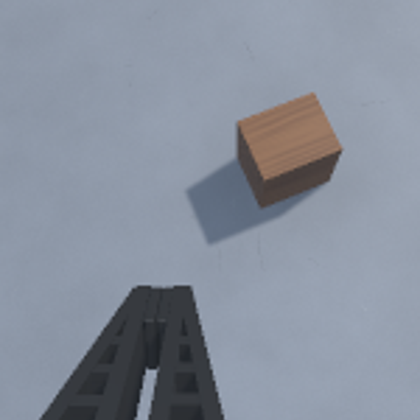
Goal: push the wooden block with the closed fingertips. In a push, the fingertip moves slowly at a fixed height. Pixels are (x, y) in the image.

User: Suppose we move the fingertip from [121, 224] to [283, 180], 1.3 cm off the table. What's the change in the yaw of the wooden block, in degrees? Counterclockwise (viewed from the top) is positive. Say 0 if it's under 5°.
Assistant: 31

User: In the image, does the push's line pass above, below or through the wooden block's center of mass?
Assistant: Below it

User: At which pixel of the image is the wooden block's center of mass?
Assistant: [285, 153]

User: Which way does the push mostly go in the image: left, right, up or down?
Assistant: right
